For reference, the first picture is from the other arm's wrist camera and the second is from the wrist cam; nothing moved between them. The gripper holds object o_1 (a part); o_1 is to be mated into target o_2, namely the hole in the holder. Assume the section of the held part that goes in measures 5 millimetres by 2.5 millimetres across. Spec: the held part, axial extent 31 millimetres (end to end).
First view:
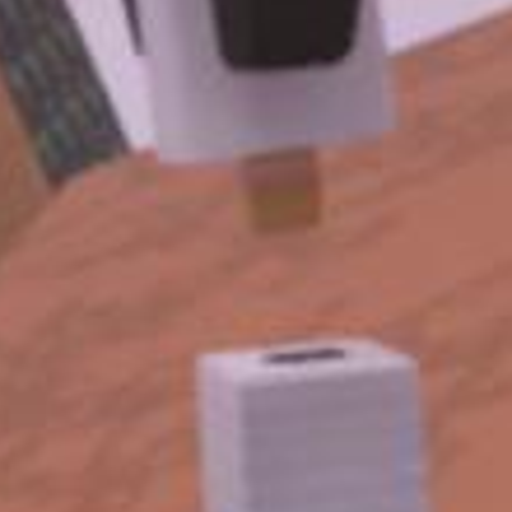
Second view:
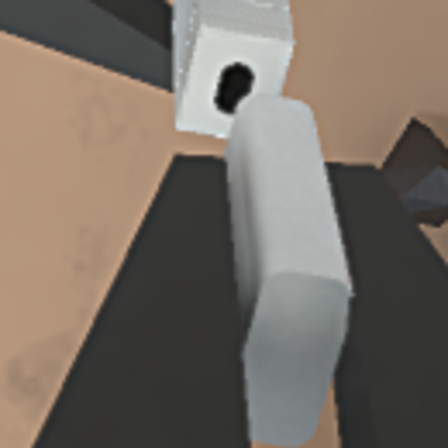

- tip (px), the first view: x=287, y=228
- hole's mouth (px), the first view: x=305, y=356
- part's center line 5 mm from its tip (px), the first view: x=277, y=149
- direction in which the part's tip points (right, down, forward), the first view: [0.13, 0.99, 0.02]
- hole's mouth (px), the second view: x=234, y=89
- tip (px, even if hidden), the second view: x=254, y=138
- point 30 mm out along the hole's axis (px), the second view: x=250, y=300
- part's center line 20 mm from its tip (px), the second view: x=275, y=270
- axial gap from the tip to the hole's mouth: 7.8 mm
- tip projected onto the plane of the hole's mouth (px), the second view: x=250, y=90
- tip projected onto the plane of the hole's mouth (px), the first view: x=295, y=353
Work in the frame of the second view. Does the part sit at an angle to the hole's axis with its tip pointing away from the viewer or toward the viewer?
away
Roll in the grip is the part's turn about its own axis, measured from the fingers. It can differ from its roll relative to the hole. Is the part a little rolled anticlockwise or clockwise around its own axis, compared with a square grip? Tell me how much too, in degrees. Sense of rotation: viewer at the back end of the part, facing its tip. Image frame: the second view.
10 degrees clockwise
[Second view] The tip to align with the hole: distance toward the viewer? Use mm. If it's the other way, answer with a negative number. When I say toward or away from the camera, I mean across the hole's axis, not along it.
0.3
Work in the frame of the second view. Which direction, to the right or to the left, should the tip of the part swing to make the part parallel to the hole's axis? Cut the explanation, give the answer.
right
